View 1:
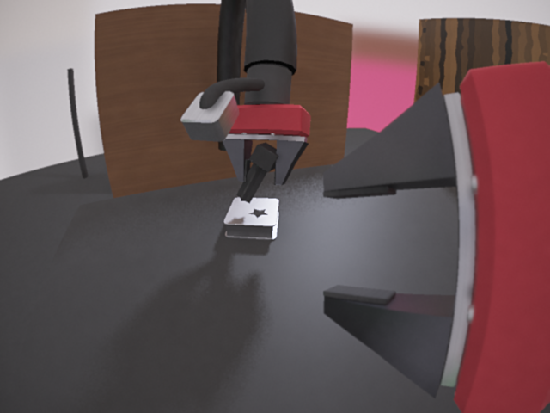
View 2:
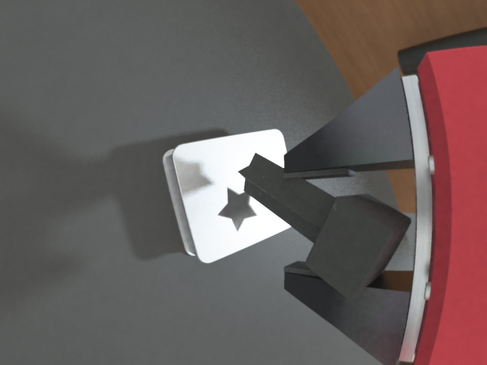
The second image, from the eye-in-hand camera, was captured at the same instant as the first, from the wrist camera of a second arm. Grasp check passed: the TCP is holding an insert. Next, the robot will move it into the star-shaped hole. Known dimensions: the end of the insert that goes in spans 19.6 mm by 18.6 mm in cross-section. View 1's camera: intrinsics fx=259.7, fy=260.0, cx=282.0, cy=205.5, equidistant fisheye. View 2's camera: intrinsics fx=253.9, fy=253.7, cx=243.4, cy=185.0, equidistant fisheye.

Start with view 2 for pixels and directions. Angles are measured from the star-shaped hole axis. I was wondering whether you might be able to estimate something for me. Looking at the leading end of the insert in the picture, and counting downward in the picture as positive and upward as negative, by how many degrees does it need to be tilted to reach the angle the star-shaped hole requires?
+26.3°
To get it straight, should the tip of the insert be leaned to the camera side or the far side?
Lean it 8.3° to the far side.
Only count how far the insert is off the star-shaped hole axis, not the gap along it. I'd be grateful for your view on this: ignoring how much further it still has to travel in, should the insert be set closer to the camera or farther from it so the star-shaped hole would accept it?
farther
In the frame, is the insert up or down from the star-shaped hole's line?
It's up from the line in the frame.
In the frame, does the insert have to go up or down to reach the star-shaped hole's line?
It has to go down in the frame.
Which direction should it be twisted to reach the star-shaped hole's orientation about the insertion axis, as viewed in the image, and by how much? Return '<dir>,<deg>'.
counterclockwise,15.3
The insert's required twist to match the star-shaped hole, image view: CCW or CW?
CCW
